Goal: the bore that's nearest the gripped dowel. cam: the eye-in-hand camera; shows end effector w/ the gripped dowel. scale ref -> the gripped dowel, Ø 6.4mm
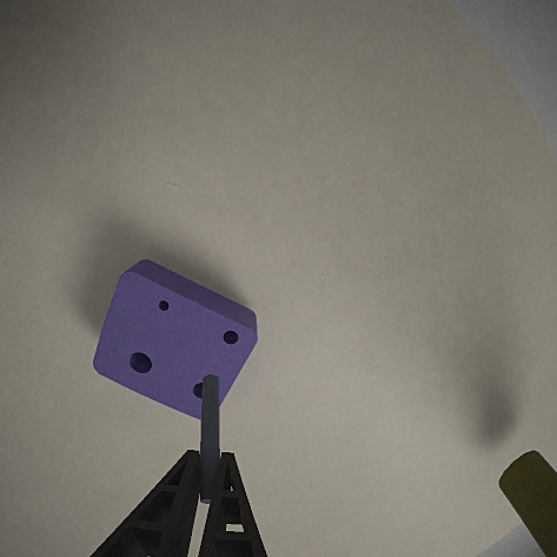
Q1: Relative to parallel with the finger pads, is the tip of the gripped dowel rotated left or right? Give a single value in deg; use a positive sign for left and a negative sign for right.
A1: +6

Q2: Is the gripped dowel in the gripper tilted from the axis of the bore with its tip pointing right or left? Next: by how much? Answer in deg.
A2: left, 6°

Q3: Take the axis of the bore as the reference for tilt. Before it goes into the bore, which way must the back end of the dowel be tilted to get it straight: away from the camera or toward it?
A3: The back end must be tilted 20° toward the camera.

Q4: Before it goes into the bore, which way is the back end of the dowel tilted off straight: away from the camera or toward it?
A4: The back end is tilted 20° away from the camera.
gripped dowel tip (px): [211, 379]
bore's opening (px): [230, 337]
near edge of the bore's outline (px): [231, 330]
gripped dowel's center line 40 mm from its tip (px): [210, 480]
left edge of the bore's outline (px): [223, 336]
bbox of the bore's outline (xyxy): [223, 330, 238, 344]
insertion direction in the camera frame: [-0.08, -0.32, 0.94]
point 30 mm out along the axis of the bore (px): [226, 370]
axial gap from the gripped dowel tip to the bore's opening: 39 mm
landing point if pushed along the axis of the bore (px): [219, 335]
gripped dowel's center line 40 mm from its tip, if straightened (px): [198, 456]
